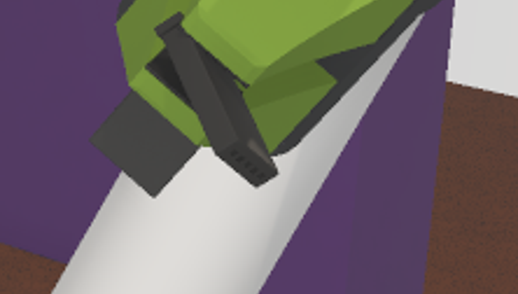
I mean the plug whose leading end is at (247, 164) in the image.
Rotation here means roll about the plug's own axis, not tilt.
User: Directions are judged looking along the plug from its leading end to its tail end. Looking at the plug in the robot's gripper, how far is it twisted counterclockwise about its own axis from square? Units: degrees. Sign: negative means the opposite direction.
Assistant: -22
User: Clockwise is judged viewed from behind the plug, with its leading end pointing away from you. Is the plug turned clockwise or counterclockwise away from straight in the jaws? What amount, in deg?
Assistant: Counterclockwise, 22°
